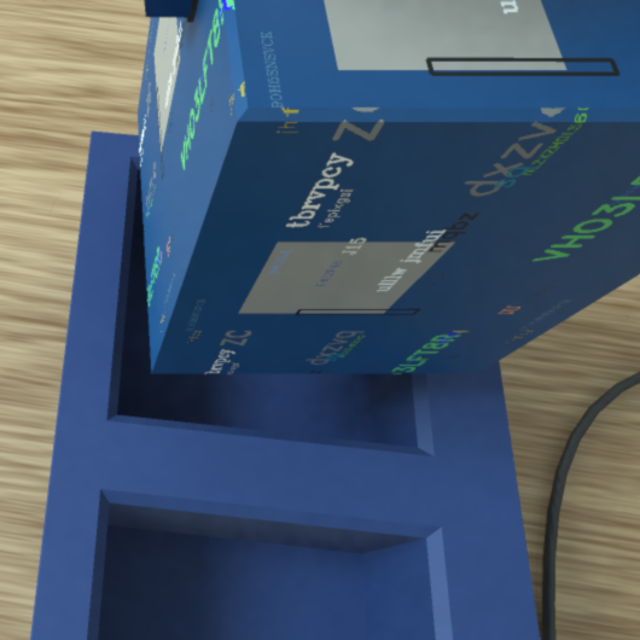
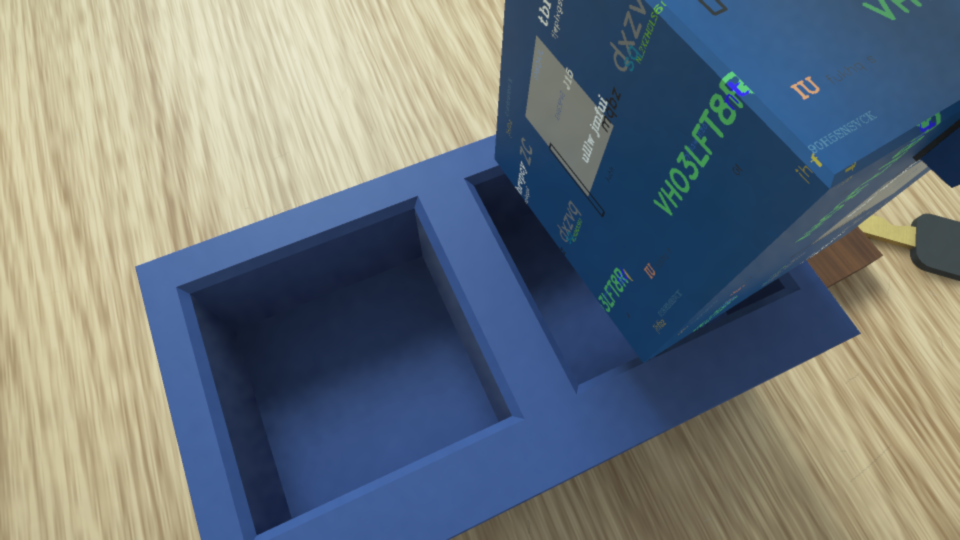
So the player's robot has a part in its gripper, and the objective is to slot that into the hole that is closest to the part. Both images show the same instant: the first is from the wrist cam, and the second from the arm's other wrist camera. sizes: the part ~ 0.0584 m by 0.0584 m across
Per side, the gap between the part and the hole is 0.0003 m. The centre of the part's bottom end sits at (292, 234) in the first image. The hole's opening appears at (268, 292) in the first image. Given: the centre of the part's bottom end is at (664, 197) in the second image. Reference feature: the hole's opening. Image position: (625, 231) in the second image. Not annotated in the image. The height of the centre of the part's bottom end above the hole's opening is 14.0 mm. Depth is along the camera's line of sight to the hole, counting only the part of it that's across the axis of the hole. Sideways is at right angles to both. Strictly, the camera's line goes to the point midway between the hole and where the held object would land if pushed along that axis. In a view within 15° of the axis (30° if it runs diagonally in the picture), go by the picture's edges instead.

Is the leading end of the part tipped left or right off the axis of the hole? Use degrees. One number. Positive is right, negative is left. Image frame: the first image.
0
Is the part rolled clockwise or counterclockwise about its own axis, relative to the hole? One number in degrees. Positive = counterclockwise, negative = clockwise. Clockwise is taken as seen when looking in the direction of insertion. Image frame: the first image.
+6
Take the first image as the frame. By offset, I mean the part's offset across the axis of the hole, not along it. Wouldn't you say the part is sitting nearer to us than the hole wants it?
No
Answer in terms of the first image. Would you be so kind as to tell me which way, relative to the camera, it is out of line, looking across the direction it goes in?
Away from the camera
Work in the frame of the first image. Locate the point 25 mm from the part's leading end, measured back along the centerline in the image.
(338, 154)
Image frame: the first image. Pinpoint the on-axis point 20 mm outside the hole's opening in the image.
(298, 244)
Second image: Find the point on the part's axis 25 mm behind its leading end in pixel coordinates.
(704, 131)
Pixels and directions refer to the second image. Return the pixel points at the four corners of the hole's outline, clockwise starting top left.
(473, 181), (662, 109), (789, 285), (580, 383)
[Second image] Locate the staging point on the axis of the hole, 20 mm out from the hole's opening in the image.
(648, 190)
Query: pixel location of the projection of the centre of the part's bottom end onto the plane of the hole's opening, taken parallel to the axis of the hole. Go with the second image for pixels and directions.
(647, 225)
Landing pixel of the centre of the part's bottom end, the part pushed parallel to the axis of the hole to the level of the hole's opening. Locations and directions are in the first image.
(272, 268)
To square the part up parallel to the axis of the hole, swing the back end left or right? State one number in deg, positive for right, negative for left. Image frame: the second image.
0
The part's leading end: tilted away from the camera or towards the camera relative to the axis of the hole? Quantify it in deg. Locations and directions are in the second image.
0 deg
